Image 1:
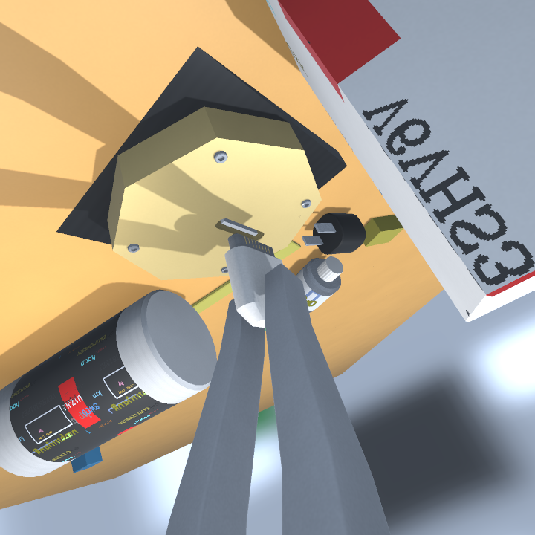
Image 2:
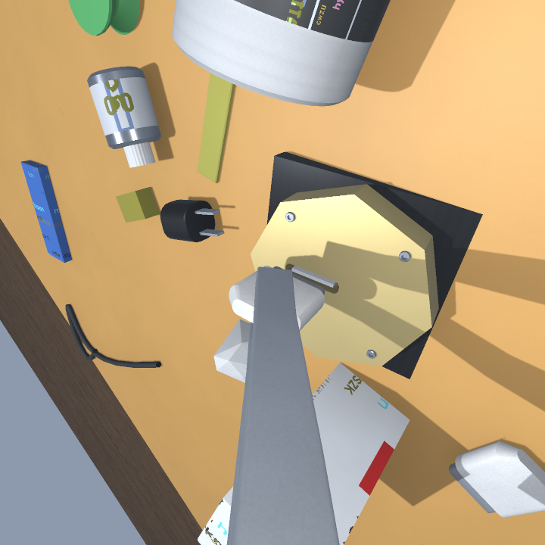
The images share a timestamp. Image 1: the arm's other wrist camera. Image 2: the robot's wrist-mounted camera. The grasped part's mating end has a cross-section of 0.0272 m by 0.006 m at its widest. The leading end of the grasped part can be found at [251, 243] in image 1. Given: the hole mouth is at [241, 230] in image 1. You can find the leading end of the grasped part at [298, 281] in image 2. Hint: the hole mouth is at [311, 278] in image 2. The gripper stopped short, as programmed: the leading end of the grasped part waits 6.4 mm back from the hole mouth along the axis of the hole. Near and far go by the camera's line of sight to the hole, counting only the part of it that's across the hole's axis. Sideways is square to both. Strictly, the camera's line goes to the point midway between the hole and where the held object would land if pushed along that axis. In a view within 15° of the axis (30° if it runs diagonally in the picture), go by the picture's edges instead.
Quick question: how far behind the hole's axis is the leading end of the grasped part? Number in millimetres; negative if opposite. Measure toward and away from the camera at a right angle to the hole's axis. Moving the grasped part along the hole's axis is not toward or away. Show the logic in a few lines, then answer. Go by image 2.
Image 2: leading end at [298, 281], hole at [311, 278]
Image 1: leading end at [251, 243], hole at [241, 230]
Let g be the gap along the axis, d the offset away from image 2's camera, and s the offset downward in image 2
s ≈ -3.2 mm
In image 2 it looks 5.3 mm out along the axis: 0.62 g + 0.79 d + 0.01 s = 5.3
In image 1 it looks 7.0 mm out along the axis: 0.83 g - 0.05 d - 0.56 s = 7.0
Solving: g = 6.4 mm, d = 1.7 mm
Final answer: 1.7
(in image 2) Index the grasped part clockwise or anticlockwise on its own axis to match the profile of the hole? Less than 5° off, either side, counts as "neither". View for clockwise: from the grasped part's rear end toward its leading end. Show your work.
Across its leading end, its midline runs from [273, 270] to [324, 294]
Matched to the hole, that would run from [272, 271] to [324, 292]
So it's rolled about 3° clockwise
Final answer: neither
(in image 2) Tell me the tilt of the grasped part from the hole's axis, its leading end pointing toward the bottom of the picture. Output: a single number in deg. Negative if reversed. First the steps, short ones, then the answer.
Leading end at [298, 281]
10 mm back along its center line: [288, 289]
If it were straight, that would be at [287, 291]
The difference has a component of 1.2 px toward the top of the picture
At about 2.28 px/mm, that's 1.2 / 2.28 = 0.5 mm
Its rear end leans asin(0.5 / 10) = 3° that way, so its leading end points toward the bottom of the picture
Final answer: 3
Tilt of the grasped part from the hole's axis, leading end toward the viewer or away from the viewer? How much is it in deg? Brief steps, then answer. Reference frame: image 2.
If it were straight, the grasped part would be seen about 40° from end-on
It's seen about 34° from end-on
Its rear end leans 40 - 34 = 6° toward the viewer, so its leading end points away from the viewer
Final answer: away, 6°
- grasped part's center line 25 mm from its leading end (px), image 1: [264, 295]
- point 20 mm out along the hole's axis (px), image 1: [255, 267]
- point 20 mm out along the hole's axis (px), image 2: [291, 298]
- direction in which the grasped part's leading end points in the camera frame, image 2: [0.48, -0.33, 0.81]
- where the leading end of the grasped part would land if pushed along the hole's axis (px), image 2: [304, 275]
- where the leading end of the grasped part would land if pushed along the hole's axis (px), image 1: [246, 232]
